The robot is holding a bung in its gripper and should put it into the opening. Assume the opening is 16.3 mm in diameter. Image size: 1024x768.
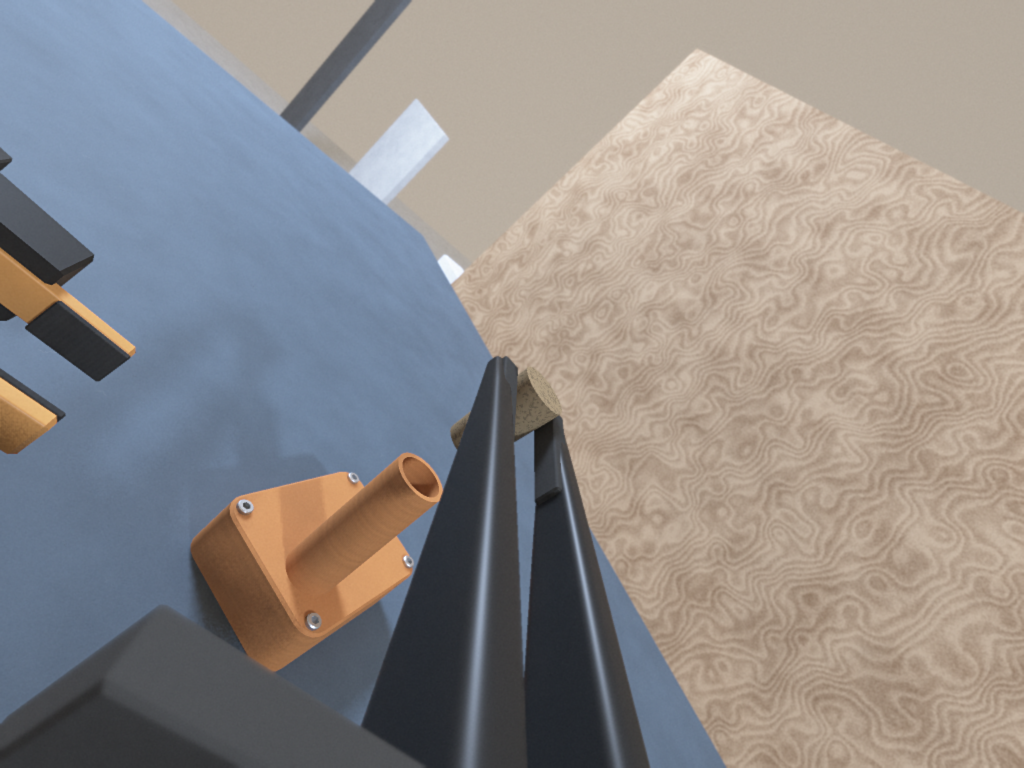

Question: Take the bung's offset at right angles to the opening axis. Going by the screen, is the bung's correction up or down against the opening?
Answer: The correction is up on the screen.
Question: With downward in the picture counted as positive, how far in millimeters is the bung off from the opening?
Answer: +1.2 mm
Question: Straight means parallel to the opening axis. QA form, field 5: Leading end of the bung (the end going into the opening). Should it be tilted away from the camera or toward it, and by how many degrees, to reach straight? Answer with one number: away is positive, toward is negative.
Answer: -4°
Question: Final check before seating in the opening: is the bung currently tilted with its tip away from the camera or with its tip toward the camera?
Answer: It is tilted with its tip 4° away from the camera.
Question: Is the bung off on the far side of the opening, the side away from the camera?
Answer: No
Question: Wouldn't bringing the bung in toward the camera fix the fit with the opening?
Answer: No
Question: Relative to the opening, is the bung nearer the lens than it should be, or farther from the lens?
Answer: Nearer
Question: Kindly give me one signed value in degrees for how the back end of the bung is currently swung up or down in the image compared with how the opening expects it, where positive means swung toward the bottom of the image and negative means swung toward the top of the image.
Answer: +5°
